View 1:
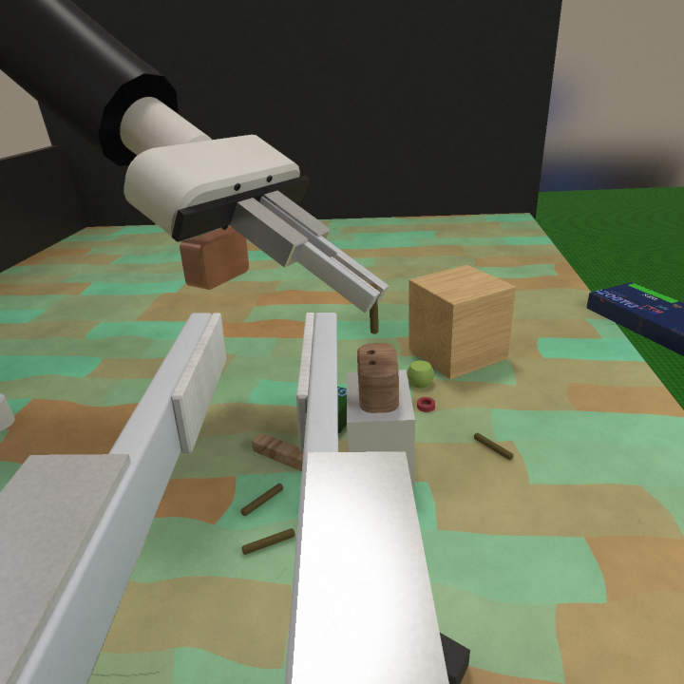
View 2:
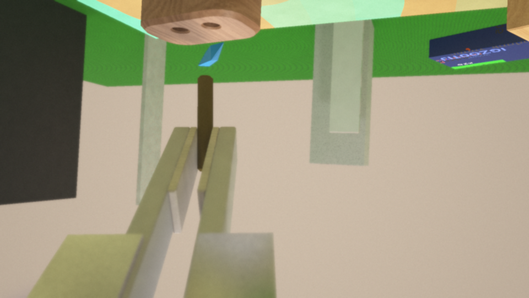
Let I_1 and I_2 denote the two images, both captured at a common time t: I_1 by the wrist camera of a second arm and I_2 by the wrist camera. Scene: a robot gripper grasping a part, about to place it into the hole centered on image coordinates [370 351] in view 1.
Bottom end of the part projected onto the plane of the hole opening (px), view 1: (375, 354)
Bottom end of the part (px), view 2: (205, 76)
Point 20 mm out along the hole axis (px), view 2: (208, 83)
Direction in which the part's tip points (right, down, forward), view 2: [-0.01, -1.00, 0.05]
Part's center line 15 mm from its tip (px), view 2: (205, 118)
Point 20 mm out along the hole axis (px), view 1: (369, 325)
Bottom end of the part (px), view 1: (374, 333)
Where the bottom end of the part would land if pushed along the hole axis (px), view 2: (207, 30)
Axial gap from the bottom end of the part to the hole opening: 0.0165 m
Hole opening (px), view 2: (211, 26)
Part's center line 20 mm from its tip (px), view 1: (373, 304)

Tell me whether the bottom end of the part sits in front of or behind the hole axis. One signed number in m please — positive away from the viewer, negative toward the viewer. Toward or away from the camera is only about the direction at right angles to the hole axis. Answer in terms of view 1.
-0.0037

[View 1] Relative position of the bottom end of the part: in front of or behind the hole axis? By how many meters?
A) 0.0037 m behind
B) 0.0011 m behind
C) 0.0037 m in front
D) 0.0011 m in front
C

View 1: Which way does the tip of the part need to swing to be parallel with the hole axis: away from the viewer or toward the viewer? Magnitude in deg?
3° away

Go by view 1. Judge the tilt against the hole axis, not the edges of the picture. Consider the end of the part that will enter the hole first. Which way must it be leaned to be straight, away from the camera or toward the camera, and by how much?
Away from the camera, 3°

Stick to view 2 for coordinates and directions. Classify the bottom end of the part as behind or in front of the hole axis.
Behind

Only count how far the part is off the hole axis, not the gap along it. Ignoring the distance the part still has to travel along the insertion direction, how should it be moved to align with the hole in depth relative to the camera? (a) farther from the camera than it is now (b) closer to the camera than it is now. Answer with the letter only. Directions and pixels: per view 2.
b

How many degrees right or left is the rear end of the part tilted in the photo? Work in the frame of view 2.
3° right.

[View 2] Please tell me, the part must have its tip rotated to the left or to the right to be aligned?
To the right.
